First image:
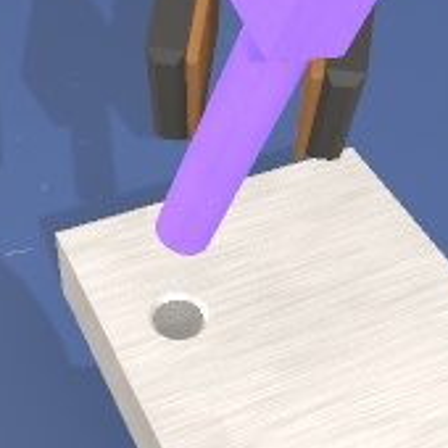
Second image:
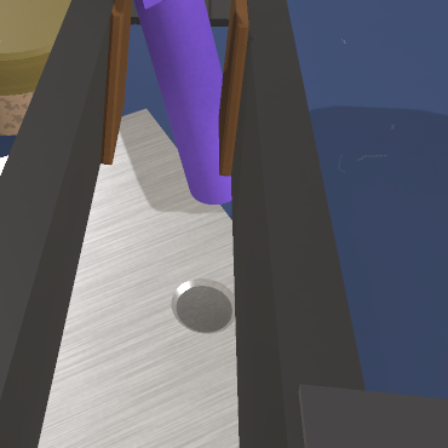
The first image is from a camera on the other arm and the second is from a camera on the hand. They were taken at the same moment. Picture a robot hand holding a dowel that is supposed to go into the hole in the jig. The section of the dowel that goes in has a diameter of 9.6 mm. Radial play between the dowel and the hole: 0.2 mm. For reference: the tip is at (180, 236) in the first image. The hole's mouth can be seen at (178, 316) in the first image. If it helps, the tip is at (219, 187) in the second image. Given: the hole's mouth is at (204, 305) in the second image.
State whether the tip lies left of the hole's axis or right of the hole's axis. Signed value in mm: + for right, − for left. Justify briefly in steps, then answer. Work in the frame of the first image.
Tip at (180, 236), hole at (178, 316)
Gap along the axis ≈ 26.5 mm
Pushed straight in, it lands at (176, 332)
Its miss has a component of 1.9 px left
Scale that way ≈ 5.14 px/mm
Offset = 1.9 / 5.14 = 0.4 mm
So: -0.4
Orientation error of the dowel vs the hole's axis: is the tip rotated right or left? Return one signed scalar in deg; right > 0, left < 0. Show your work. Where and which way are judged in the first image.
Tip at (180, 236)
30 mm back along its center line: (246, 102)
If it were straight, that would be at (187, 84)
The difference has a component of 59.9 px right
At about 7.24 px/mm, that's 59.9 / 7.24 = 8.3 mm
Its tail end leans asin(8.3 / 30) = 16° that way, so its tip points left
So: -16
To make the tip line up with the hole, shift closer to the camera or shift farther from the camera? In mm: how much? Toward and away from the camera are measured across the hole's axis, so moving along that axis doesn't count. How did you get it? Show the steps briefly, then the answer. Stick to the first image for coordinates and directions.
The first image: tip at (180, 236), hole at (178, 316)
The second image: tip at (219, 187), hole at (204, 305)
Let g be the gap along the axis, d the offset away from the first image's camera, and s the offset to the right in the first image
s ≈ -0.4 mm
In the first image it looks 13.3 mm out along the axis: 0.62 g + 0.78 d = 13.3
In the second image it looks 19.0 mm out along the axis: 0.59 g - 0.79 d - 0.16 s = 19.0
Solving: g = 26.6 mm, d = -4.1 mm
So: 4.1 mm farther
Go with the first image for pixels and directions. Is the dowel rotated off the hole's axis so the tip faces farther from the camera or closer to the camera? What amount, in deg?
4° farther
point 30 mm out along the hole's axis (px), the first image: (184, 204)
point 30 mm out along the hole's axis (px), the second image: (221, 192)
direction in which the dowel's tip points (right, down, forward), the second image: [0.23, 0.74, 0.63]
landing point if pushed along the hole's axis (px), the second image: (205, 286)
